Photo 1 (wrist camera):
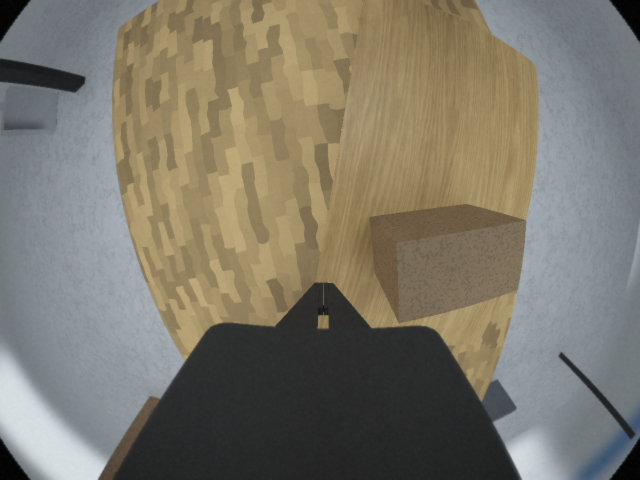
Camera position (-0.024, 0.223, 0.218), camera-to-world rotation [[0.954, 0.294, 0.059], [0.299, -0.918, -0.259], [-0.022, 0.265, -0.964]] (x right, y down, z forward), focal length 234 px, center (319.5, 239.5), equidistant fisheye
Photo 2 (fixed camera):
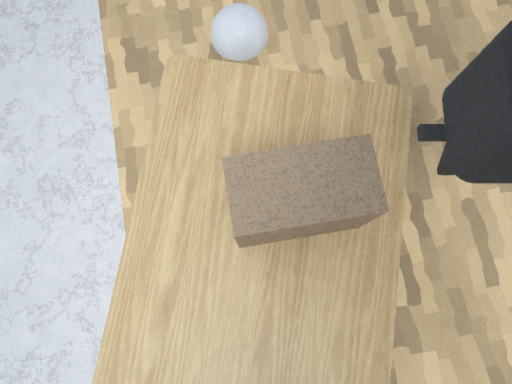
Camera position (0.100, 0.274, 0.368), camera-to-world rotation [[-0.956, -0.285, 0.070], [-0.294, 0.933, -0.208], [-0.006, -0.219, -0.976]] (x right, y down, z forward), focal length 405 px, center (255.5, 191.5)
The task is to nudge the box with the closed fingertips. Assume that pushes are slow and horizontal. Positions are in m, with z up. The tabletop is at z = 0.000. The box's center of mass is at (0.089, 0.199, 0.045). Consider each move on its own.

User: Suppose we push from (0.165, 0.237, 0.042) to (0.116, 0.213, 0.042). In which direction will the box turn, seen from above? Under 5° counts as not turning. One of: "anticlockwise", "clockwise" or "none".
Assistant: none

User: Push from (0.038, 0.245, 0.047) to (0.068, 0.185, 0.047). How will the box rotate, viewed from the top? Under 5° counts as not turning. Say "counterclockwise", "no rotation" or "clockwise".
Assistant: counterclockwise
